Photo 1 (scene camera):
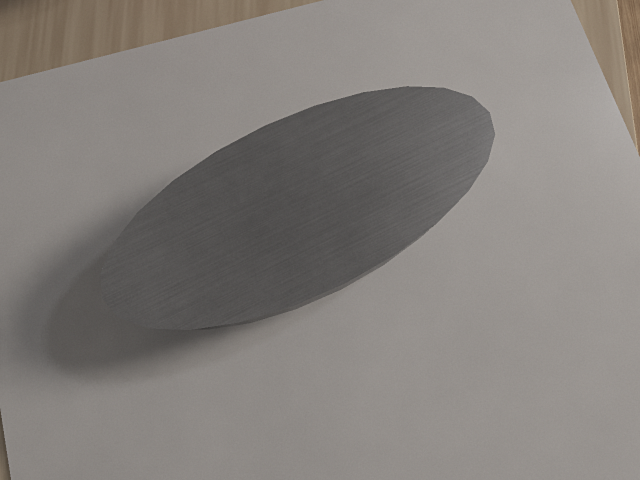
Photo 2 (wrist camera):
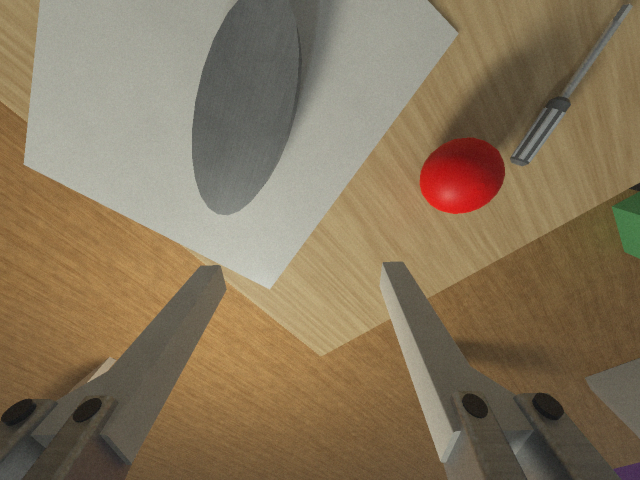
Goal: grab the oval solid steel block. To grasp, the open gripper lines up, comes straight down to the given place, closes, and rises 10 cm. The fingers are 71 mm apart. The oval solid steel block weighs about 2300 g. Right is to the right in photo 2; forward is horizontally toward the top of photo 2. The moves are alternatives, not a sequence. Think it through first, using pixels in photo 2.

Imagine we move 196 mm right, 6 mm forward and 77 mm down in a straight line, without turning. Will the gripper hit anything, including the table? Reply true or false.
Path of the gripper's tip: (302, 276) to (579, 206)
Height above the table: 155 mm to 78 mm
Nothing is in the way.
Answer: false

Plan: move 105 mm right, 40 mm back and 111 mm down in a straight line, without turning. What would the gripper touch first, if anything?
Path of the gripper's tip: (302, 276) to (422, 241)
Height above the table: 155 mm to 44 mm
Nothing is in the way.
Answer: Nothing
